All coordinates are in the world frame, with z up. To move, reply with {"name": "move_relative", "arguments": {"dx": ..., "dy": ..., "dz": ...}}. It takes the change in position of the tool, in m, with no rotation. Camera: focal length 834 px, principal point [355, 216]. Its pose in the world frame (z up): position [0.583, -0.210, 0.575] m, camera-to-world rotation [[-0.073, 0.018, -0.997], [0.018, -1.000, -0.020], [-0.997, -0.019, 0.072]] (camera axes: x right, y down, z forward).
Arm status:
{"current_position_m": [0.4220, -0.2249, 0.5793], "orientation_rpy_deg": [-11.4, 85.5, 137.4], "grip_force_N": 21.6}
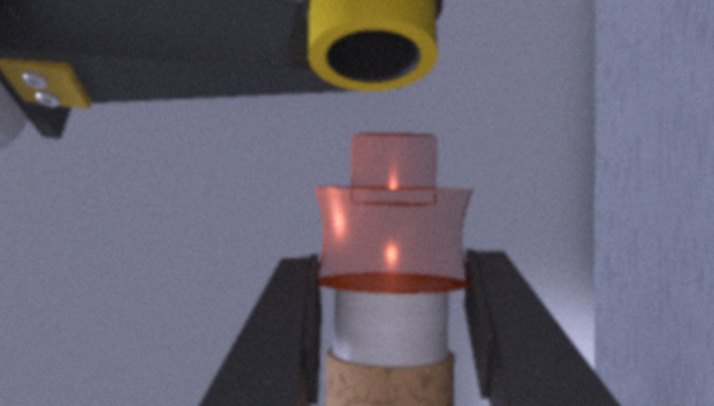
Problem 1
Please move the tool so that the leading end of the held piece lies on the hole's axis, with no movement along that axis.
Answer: {"name": "move_relative", "arguments": {"dx": 0.0048, "dy": 0.0019, "dz": 0.0037}}
